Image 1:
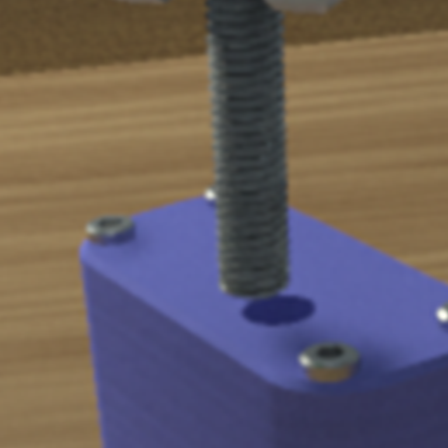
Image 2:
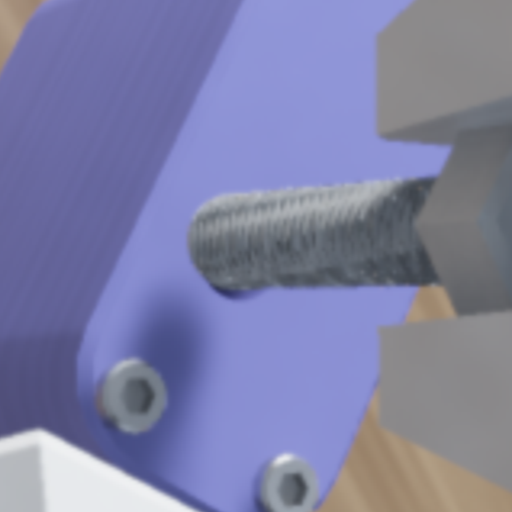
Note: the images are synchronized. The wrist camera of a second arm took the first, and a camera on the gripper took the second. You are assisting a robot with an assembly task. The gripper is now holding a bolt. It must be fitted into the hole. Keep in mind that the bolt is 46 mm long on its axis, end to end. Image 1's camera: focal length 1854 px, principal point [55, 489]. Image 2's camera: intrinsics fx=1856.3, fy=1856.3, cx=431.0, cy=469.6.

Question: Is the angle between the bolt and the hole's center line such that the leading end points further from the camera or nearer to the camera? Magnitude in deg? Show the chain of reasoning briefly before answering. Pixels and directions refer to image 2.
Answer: If it were straight, the bolt would be seen about 32° from end-on
It's seen about 29° from end-on
Its tail end leans 32 - 29 = 3° nearer to the camera, so its leading end points further from the camera
Answer: further, 3°
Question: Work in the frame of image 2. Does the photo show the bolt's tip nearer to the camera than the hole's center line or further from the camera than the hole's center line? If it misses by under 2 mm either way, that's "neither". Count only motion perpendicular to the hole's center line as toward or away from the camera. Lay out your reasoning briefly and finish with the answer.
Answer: Image 2: leading end at [226, 242], hole at [239, 253]
Image 1: leading end at [254, 284], hole at [278, 310]
Let g be the gap along the axis, d the offset away from image 2's camera, and s the offset downward in image 2
s ≈ -1.1 mm
In image 2 it looks -0.9 mm out along the axis: 0.53 g + 0.85 d + 0.01 s = -0.9
In image 1 it looks 3.0 mm out along the axis: 0.91 g + 0.38 d - 0.14 s = 3.0
Solving: g = 4.8 mm, d = -4.1 mm
Answer: nearer
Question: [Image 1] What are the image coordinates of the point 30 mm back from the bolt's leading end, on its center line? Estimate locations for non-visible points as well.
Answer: [244, 16]
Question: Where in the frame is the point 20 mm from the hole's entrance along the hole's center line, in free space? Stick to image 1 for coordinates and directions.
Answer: [267, 137]
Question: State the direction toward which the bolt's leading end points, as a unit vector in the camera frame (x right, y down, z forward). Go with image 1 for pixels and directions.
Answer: [0.09, 0.83, 0.54]
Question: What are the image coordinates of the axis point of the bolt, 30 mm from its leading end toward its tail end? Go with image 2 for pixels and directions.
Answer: [431, 231]
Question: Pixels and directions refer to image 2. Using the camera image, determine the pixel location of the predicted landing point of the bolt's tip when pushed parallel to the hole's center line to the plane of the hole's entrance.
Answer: [198, 247]
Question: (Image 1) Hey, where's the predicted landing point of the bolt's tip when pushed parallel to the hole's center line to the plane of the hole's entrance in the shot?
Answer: [257, 324]
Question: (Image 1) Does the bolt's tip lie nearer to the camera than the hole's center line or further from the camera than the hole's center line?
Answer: nearer
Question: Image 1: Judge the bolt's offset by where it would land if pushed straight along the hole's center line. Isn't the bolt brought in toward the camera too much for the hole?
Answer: Yes
